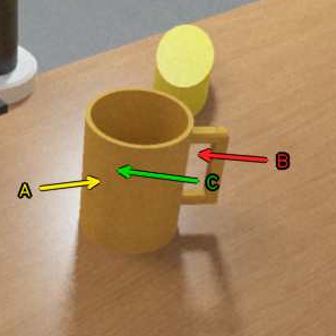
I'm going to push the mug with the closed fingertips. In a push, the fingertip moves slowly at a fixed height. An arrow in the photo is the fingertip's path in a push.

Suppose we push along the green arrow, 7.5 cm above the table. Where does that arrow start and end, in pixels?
From [196, 180] to [120, 170]

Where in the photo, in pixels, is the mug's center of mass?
[141, 177]

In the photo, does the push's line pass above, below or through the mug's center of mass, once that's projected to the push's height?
Below it

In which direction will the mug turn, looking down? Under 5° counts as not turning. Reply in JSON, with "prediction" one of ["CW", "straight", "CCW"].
{"prediction": "CW"}
